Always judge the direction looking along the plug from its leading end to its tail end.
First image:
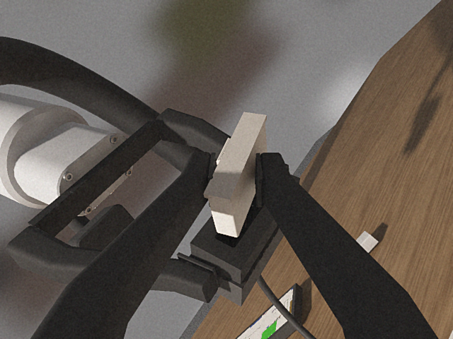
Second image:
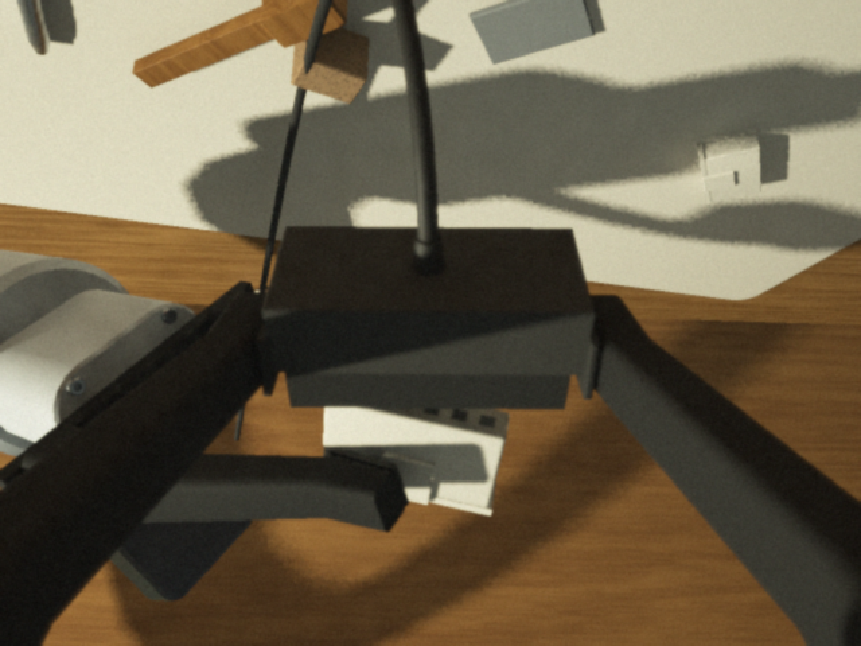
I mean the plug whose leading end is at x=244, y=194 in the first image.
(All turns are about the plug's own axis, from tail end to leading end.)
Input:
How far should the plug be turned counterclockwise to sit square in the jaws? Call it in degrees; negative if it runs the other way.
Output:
-19
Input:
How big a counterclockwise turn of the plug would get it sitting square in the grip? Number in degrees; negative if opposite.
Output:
-19
